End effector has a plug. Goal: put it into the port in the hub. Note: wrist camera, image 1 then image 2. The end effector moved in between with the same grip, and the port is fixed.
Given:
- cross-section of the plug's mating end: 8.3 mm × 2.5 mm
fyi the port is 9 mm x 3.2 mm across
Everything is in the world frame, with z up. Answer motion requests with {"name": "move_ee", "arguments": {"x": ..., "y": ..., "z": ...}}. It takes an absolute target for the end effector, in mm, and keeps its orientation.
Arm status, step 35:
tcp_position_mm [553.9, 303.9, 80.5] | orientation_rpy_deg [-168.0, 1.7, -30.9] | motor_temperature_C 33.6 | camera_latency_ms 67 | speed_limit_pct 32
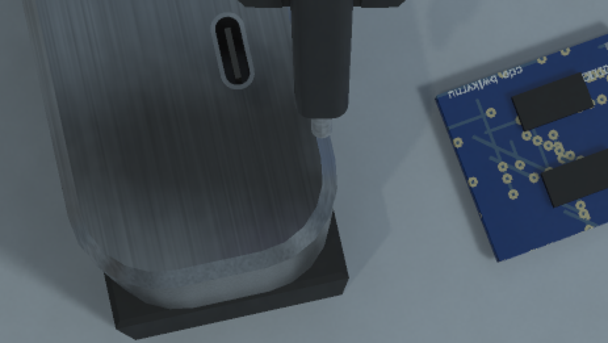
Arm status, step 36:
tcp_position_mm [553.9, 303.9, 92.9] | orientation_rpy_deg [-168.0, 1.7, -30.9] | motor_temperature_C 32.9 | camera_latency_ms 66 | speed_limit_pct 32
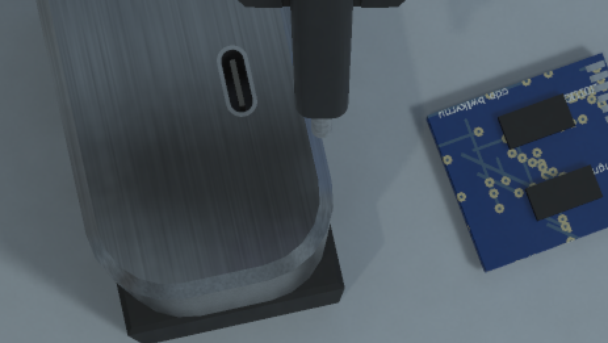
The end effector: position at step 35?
[553.9, 303.9, 80.5]
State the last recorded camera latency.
66 ms
